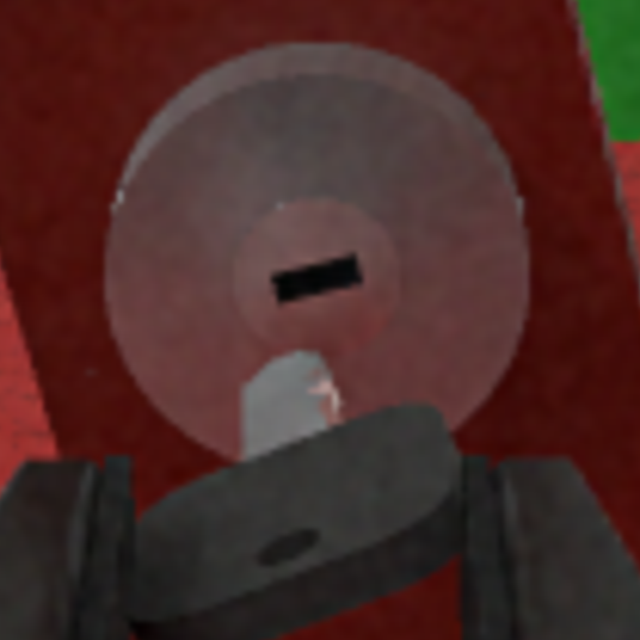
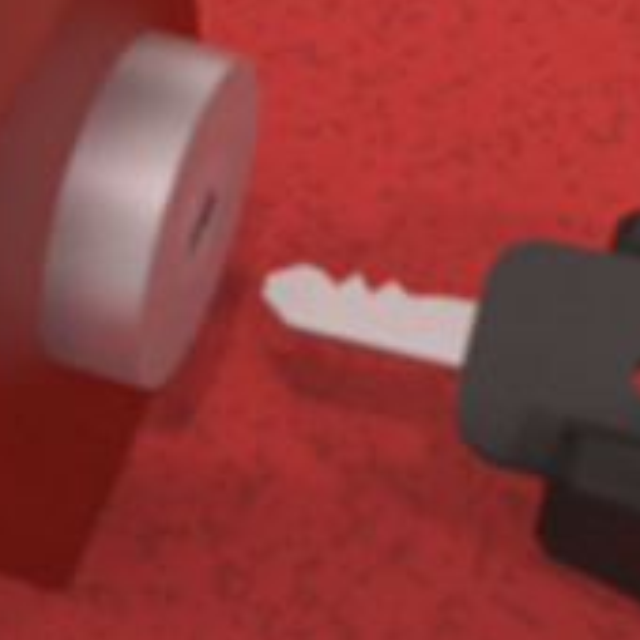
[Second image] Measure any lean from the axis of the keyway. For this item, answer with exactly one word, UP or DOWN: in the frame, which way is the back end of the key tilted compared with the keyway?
UP

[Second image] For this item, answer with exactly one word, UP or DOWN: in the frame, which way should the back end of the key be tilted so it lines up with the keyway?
DOWN

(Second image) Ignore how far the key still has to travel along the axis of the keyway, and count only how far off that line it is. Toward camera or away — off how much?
1.9 mm away from the camera.

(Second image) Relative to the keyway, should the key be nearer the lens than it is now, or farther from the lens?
Nearer

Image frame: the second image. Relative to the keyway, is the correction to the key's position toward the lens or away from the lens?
Toward the lens

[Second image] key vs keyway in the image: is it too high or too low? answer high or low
low
